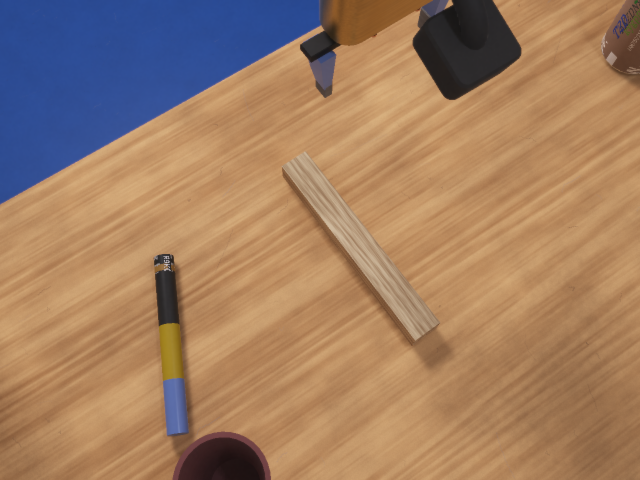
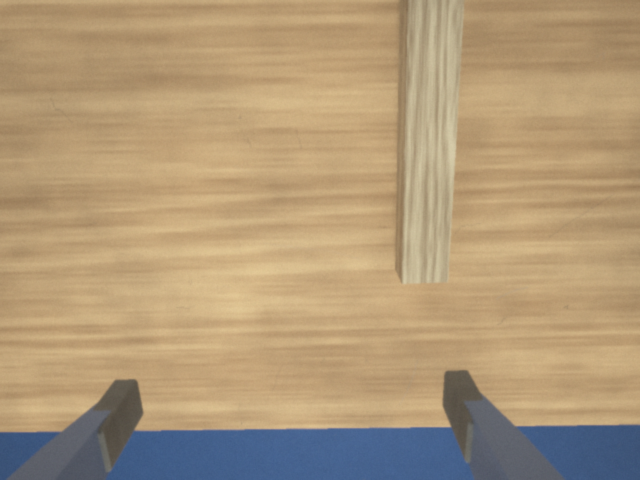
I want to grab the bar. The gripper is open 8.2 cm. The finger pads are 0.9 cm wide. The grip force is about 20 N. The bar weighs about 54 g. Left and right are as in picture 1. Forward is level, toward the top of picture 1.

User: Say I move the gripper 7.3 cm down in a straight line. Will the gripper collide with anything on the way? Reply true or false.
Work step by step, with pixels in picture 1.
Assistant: Path of the gripper's tip: (375, 59) to (368, 113)
Height above the table: 12.8 cm to 5.5 cm
Nothing is in the way.
Answer: false
